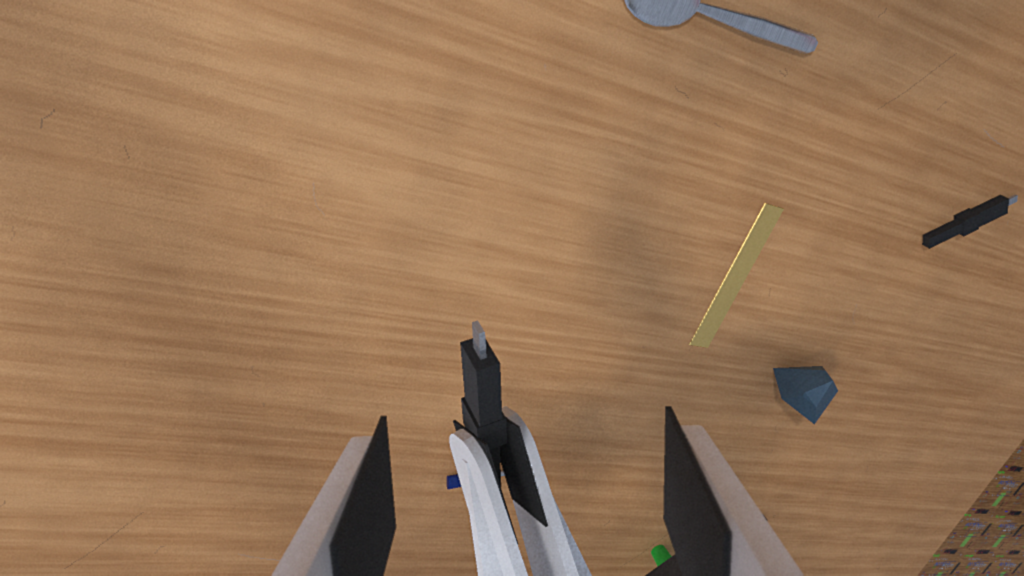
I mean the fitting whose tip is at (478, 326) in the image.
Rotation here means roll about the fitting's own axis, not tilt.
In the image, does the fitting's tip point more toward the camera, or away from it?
Toward

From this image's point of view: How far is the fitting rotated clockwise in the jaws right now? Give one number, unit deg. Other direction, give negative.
10
